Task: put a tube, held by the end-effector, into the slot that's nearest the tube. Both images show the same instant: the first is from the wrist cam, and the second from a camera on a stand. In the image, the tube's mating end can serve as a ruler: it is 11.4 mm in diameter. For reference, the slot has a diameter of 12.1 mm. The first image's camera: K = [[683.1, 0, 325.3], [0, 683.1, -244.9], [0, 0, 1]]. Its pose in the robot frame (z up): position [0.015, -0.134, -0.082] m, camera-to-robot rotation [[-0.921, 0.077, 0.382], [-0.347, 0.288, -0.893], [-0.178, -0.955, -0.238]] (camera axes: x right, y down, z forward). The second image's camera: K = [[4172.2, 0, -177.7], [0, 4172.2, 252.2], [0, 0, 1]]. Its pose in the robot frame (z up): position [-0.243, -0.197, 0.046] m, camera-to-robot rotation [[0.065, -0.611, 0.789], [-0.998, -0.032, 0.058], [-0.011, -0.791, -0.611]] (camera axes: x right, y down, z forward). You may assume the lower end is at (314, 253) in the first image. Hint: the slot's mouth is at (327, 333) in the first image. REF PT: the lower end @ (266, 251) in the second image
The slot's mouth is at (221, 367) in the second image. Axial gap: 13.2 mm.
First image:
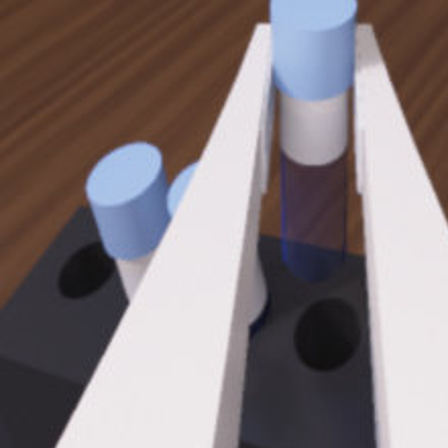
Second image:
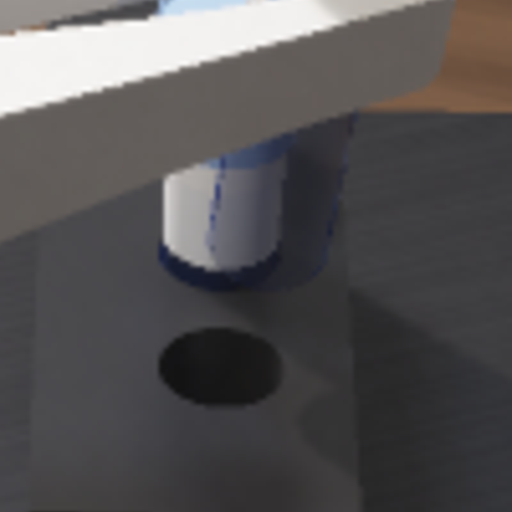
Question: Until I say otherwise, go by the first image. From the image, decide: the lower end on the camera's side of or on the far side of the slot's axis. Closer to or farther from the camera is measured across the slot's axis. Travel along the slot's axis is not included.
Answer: Far side

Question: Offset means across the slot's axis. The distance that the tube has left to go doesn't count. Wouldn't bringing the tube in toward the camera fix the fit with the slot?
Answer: Yes

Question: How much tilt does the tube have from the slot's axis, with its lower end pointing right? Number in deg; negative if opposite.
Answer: -10

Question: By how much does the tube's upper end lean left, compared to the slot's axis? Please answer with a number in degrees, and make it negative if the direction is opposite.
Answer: -10

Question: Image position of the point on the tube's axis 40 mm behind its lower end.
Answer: (313, 57)

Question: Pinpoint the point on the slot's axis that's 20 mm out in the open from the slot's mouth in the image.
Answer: (306, 243)

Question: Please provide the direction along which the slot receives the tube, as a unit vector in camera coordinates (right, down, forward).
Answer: [0.18, 0.95, 0.24]

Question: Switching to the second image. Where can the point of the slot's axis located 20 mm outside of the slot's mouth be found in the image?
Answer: (231, 200)

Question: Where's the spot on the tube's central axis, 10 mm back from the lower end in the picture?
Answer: (280, 178)

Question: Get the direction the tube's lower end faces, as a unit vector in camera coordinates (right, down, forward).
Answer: [-0.05, 0.68, 0.74]

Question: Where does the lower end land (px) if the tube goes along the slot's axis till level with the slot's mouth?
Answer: (259, 360)

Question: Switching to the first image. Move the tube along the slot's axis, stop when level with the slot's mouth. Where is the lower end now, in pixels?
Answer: (327, 310)

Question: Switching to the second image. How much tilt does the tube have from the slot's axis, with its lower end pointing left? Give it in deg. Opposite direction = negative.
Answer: 4

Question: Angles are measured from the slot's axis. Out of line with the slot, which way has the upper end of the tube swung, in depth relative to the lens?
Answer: Toward the lens

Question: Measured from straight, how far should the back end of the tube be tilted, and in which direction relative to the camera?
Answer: 9°, away from the camera
